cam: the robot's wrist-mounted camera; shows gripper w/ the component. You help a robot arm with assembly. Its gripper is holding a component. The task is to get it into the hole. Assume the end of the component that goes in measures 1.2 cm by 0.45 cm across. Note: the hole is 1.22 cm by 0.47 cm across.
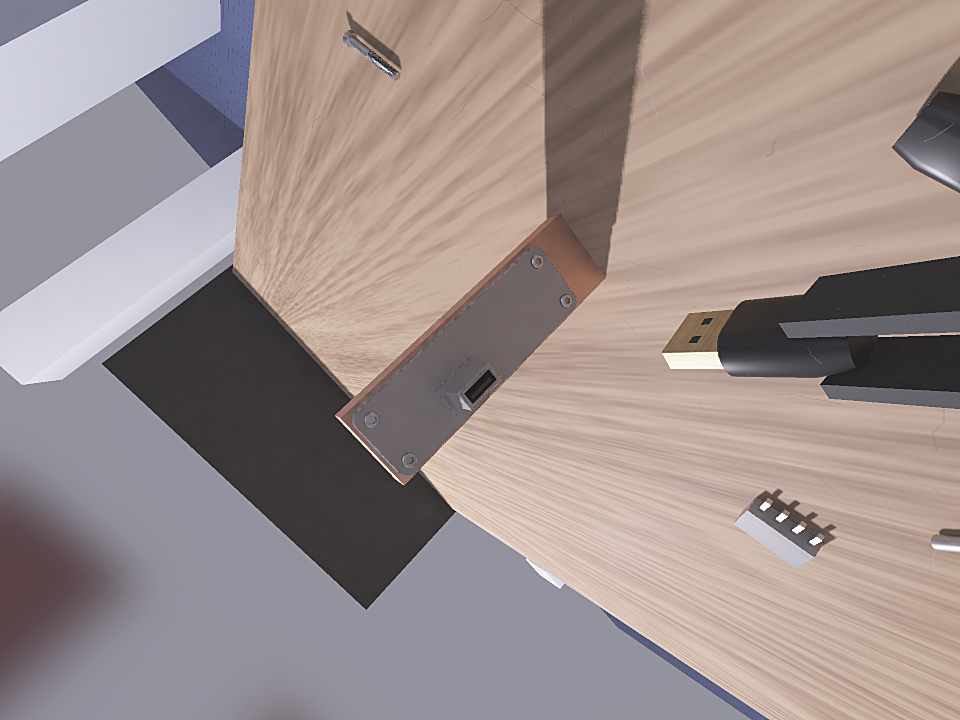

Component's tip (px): [679, 340]
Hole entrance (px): [480, 386]
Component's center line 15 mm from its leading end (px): [754, 337]
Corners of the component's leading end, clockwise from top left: [688, 312], [697, 329], [670, 369], [660, 352]
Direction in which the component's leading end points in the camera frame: [-0.58, 0.02, 0.81]
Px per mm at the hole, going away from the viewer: 2.7
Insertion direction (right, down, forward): [-0.41, 0.01, 0.91]
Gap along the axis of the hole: 88.6 mm
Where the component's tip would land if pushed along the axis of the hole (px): [487, 348]
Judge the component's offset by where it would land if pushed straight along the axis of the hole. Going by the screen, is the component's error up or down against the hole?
The error is up on the screen.
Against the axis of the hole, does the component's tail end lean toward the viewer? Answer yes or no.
No
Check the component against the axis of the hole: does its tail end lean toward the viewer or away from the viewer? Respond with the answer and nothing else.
Away
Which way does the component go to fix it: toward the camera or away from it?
Toward the camera, 2.1 mm.
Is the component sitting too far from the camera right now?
Yes
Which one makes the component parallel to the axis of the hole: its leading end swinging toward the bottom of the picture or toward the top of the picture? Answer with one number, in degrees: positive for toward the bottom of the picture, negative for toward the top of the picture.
-1
